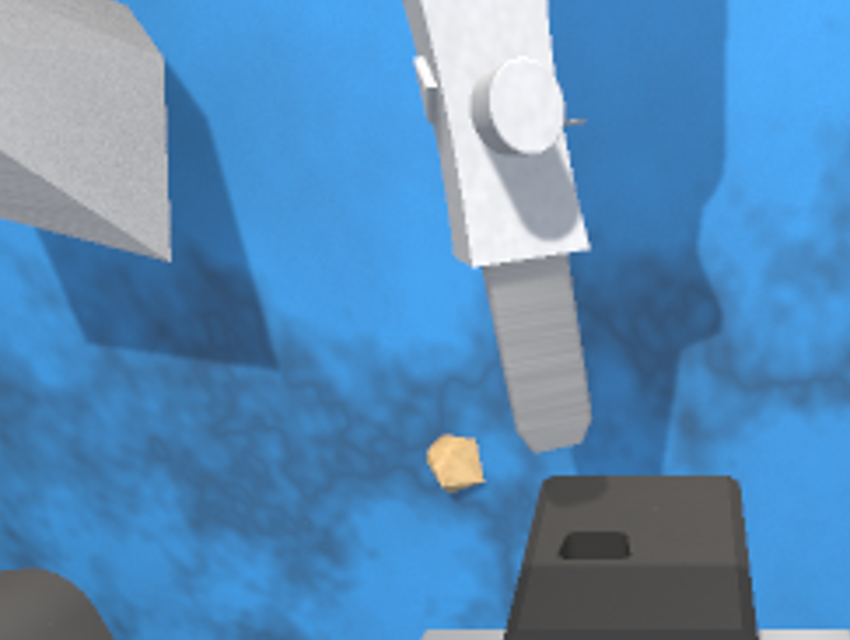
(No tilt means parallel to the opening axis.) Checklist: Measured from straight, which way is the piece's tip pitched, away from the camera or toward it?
The tip is pitched 7.8° toward the camera.

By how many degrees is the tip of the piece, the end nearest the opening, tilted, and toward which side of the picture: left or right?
4.2° to the right

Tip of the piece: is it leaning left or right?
Right.

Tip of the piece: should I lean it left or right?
Left.

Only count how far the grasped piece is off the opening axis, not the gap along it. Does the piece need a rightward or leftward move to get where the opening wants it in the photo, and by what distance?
Rightward, 2.7 mm

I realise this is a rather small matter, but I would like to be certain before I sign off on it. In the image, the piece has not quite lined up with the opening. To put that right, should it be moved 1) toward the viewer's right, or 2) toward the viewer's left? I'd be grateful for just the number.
1

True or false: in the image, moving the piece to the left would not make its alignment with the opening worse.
False
